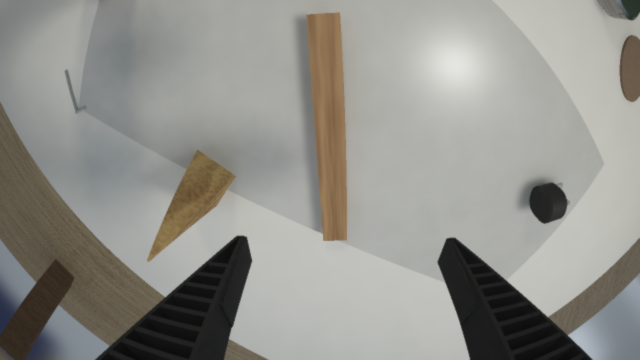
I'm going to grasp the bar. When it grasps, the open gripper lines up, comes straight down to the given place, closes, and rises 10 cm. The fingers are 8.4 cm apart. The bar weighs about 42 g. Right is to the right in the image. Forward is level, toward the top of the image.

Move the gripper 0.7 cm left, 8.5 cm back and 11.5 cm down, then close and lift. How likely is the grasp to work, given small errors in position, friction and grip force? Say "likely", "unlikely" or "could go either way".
likely

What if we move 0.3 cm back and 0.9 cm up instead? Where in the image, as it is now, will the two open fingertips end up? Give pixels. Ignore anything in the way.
[245, 269] and [446, 269]

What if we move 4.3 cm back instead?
[264, 305] and [417, 305]

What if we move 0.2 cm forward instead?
[249, 245] and [442, 247]

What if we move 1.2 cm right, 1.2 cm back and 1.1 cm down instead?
[283, 252] and [448, 251]

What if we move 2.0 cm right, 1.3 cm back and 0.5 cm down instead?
[298, 262] and [465, 258]

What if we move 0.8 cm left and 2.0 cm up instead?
[218, 281] and [437, 285]

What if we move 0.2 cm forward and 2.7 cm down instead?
[262, 209] and [425, 212]
